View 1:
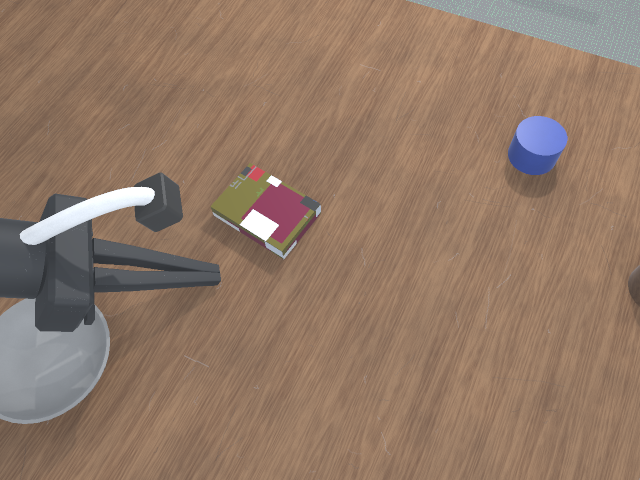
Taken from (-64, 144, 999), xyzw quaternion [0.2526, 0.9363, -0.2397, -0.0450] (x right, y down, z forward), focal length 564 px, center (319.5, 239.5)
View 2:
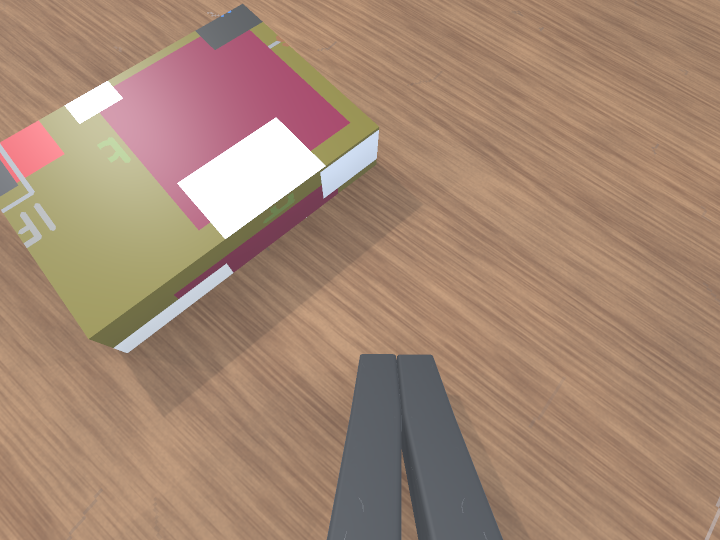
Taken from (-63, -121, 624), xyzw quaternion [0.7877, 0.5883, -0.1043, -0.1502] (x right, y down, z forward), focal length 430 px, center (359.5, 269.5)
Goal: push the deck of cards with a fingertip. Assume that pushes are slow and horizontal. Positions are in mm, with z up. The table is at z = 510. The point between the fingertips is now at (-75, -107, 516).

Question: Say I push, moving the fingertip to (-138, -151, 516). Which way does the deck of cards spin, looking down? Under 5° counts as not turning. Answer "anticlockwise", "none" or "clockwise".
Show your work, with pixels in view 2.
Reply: The push goes from (395, 369) to (179, 201).
In view 2, it goes mostly left.
The center of mass is at (190, 162). Projected to the push's height, it's at (193, 169).
The push's line passes below the center of mass.
Pushing left, below the center of mass, turns it clockwise.
Answer: clockwise
